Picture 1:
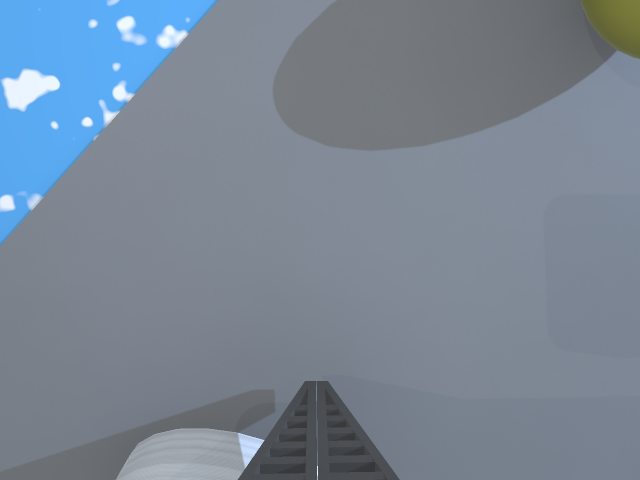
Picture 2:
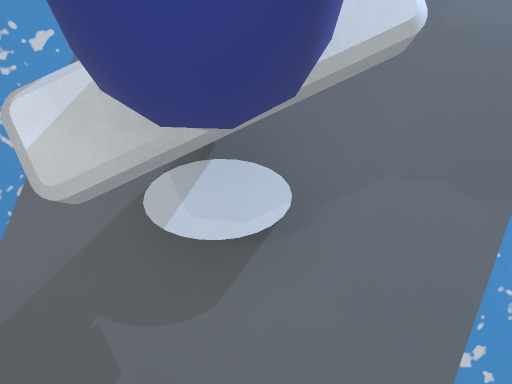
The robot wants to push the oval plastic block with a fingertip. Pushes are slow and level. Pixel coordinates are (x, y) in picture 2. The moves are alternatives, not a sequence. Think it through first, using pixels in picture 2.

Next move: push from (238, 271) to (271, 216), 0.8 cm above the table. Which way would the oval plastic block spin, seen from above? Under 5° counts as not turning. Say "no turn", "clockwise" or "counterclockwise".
Center of mass: (218, 200)
Looking along the push, its line passes 2.7 cm right of the center of mass.
Pushing on the right turns it counterclockwise.
Answer: counterclockwise

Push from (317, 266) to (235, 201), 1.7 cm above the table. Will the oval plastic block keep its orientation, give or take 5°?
Center of mass: (218, 200)
Looking along the push, its line passes 0.5 cm right of the center of mass.
Pushing on the right turns it counterclockwise.
Answer: No.
